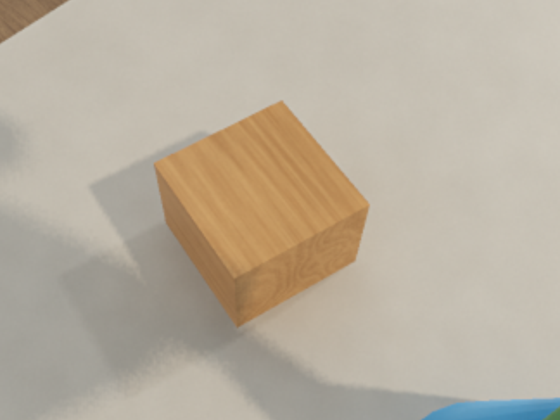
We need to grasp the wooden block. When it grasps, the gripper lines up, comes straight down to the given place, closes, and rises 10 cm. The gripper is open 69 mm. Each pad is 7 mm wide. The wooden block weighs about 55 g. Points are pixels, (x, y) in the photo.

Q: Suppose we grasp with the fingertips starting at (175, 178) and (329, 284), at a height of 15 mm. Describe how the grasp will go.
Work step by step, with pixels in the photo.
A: Way in: clear.
The fingers overlap it by 20 mm from their tips.
Width at the pads: 55 mm
Once gripped, the pads press on it about 20° from head-on.
Weight: about 55 g
Center of mass: (259, 214), 6 mm horizontally from the middle of where it's gripped
The pads can hold that.
Answer: It's held firmly, and lifts cleanly.
